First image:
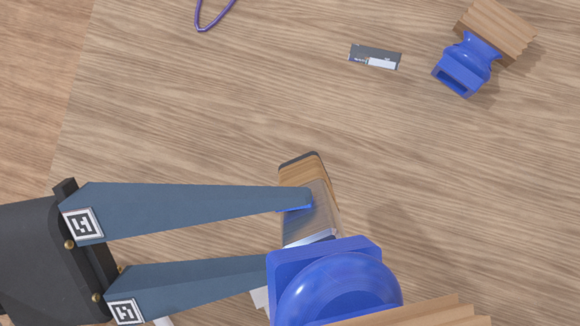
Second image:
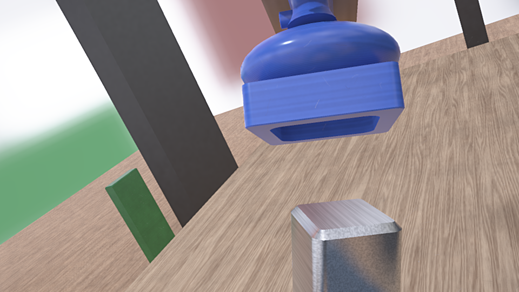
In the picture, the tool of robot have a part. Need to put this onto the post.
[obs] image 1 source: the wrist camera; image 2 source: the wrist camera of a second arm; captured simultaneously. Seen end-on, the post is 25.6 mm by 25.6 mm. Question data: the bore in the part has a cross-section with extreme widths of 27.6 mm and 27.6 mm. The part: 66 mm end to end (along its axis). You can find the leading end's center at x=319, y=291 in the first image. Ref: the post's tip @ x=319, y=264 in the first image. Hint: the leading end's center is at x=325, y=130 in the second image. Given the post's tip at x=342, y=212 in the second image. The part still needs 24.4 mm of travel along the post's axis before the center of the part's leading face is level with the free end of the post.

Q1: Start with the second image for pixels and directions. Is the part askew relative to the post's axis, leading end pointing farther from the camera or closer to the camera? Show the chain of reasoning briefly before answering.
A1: If it were straight, the part would be seen about 82° from end-on
It's seen about 99° from end-on
Its rear end leans 99 - 82 = 17° farther from the camera, so its leading end points closer to the camera
Answer: Closer
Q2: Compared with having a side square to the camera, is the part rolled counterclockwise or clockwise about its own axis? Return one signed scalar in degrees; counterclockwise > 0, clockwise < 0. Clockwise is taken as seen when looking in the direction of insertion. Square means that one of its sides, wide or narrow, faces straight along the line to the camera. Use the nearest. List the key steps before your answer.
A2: Across its leading end, its midline runs from x=259, y=138 to x=396, y=121
Square to the camera, that would run from x=258, y=138 to x=395, y=122
So it's rolled about 2° clockwise
Answer: -2
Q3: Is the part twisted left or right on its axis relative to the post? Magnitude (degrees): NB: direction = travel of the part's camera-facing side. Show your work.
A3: Across its leading end, its midline runs from x=259, y=138 to x=396, y=121
Matched to the post, that would run from x=258, y=134 to x=387, y=126
So it's rolled about 22° left
Answer: Left, 22°
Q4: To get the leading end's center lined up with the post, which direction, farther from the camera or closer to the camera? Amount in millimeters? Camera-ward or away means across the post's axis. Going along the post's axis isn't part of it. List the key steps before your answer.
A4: The second image: leading end at x=325, y=130, post at x=342, y=212
The first image: leading end at x=319, y=291, post at x=319, y=264
Let g be the gap along the axis, d the offset away from the second image's camera, and s the offset to the right in the second image
s ≈ -4.7 mm
In the second image it looks 22.3 mm out along the axis: 0.94 g + 0.33 d + 0.01 s = 22.3
In the first image it looks -1.5 mm across the axis (right is positive): 0.99 d - 0.13 s = -1.5
Solving: g = 24.5 mm, d = -2.1 mm
Answer: Farther, 2.1 mm
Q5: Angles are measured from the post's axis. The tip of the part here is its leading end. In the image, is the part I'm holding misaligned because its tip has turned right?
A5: Yes
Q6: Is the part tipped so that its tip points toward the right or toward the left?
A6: Its tip points toward the right.
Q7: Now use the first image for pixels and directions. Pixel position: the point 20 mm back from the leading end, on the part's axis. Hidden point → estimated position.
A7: x=343, y=321
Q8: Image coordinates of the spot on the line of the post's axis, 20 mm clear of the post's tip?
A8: x=324, y=294
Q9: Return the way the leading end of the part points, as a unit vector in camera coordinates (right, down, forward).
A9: [-0.31, -0.20, 0.93]
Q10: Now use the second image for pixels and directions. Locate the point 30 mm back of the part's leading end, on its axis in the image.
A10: x=313, y=27
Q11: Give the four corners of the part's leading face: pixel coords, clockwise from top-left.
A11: x=242, y=127, x=407, y=106, x=388, y=132, x=270, y=146
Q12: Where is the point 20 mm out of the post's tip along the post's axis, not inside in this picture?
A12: x=342, y=144
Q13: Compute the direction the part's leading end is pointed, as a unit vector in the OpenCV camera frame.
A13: [0.09, 0.99, -0.14]
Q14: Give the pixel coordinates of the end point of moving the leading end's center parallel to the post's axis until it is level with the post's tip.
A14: x=325, y=214
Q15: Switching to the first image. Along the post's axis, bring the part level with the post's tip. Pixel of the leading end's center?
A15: x=314, y=255
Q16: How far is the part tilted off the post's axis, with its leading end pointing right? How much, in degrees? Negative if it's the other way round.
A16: -18
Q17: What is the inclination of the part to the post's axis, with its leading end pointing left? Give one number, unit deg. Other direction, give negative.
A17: 18
